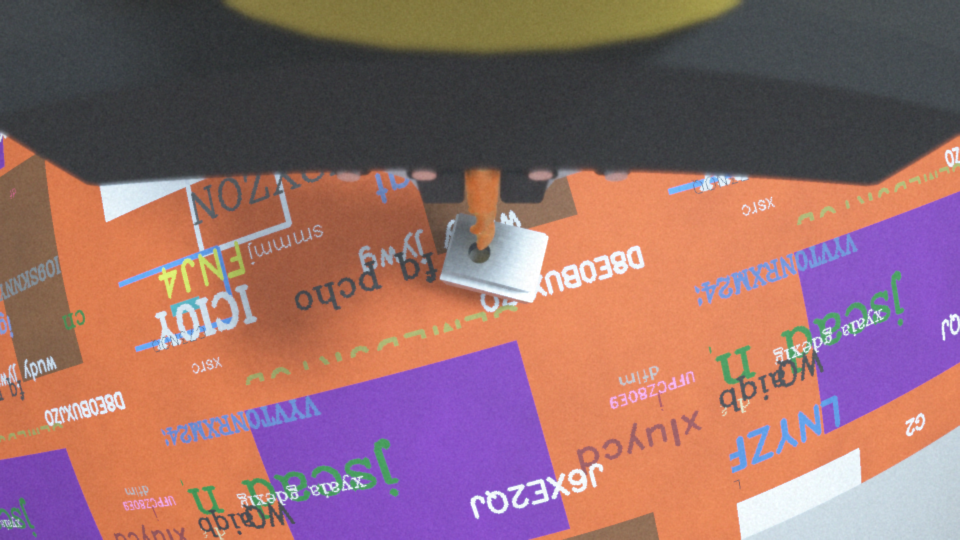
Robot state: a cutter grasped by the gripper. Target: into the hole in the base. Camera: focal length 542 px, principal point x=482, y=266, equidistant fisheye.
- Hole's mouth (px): x=479, y=252
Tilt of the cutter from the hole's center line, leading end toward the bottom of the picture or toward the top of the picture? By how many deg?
Down, 7°
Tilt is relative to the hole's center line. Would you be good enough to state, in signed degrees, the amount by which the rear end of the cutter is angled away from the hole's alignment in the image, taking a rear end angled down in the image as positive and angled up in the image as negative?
-7°
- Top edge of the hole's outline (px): x=479, y=241
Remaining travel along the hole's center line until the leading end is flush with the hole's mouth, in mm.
Unclear when looking along the axis: probably 12 to 33 mm. A look from the side would settle it.
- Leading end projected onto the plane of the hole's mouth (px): x=482, y=245
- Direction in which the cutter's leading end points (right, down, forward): [0.00, 0.22, 0.98]
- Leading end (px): x=482, y=238
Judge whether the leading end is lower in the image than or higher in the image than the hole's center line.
Higher
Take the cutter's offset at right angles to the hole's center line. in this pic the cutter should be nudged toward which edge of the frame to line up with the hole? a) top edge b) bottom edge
b
